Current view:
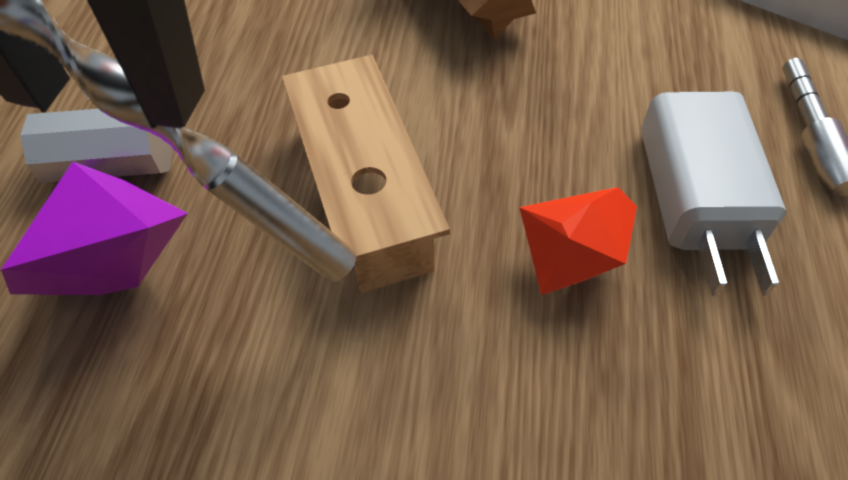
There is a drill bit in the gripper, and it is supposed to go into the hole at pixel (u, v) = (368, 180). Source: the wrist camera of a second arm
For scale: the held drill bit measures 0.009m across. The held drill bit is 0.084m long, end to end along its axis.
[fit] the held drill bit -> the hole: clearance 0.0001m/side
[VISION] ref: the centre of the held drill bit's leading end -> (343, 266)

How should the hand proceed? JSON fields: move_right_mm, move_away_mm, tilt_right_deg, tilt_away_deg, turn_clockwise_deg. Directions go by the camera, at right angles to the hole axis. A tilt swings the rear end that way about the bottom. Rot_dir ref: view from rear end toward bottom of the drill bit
{"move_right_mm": 9.6, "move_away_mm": 28.2, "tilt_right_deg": 32, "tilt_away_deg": -13, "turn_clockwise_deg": 0}
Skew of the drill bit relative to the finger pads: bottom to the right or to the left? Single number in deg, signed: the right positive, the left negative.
34
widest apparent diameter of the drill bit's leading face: 32 px
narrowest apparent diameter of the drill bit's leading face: 18 px
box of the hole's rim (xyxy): [351, 167, 386, 194]
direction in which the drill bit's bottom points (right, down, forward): [0.57, 0.53, 0.63]
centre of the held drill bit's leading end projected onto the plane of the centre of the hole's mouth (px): (345, 278)
